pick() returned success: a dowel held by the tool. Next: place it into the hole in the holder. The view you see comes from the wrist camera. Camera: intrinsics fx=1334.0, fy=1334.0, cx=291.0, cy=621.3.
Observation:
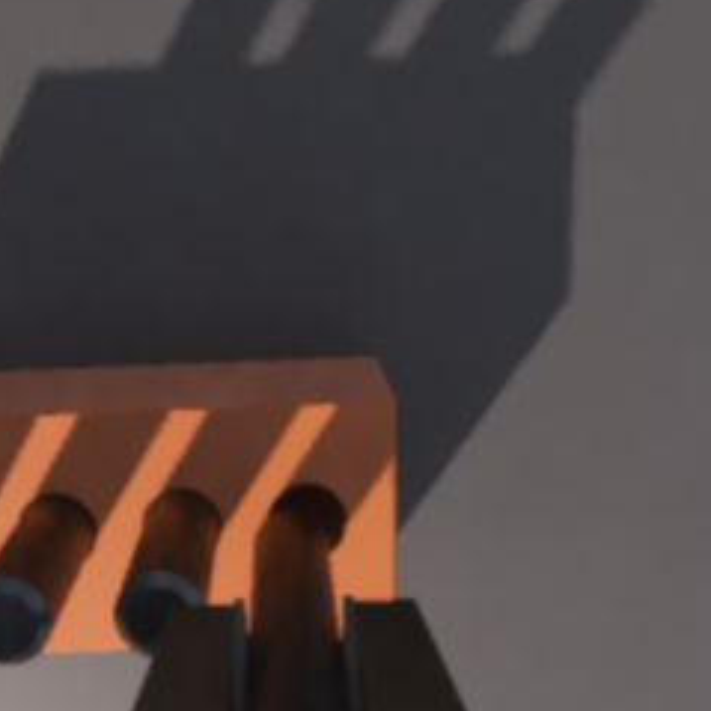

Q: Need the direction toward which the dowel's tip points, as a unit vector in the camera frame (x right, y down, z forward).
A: [-0.01, -0.34, 0.94]
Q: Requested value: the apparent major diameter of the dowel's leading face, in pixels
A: 56 px
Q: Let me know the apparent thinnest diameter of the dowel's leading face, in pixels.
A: 53 px
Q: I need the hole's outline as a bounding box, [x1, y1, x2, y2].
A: [266, 482, 347, 561]
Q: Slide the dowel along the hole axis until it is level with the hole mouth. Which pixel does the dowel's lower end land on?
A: (290,543)
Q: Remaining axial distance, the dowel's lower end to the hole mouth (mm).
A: 0.2 mm
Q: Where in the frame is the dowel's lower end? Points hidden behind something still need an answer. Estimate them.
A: (290,544)
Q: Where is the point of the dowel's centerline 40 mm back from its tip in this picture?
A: (296,690)
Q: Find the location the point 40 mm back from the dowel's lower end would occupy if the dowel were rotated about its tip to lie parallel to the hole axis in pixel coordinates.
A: (295,689)
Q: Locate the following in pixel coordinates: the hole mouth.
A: (307,522)
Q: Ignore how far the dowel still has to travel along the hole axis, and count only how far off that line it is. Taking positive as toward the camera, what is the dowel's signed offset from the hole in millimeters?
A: -2.2 mm
